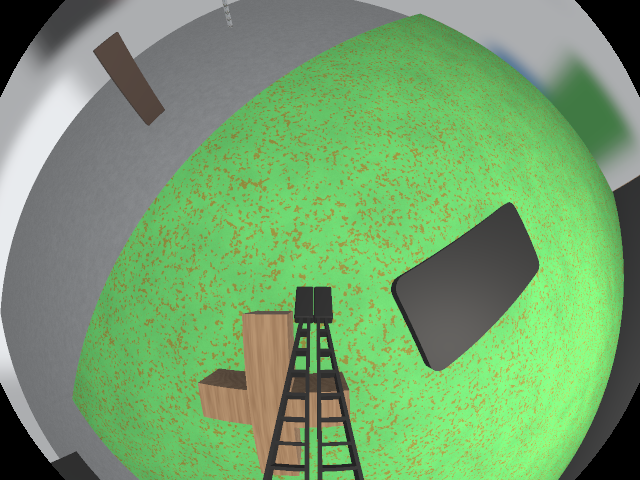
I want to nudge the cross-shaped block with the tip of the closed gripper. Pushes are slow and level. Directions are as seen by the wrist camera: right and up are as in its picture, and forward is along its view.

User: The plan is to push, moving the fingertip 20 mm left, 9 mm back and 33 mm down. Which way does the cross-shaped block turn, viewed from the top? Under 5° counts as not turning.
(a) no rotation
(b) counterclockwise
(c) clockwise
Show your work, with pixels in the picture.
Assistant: The push goes from (313, 290) to (279, 345).
In the picture, it goes mostly down.
The center of mass is at (275, 398).
The push's line passes left of the center of mass.
Pushing down, left of the center of mass, turns it counterclockwise.
Answer: b
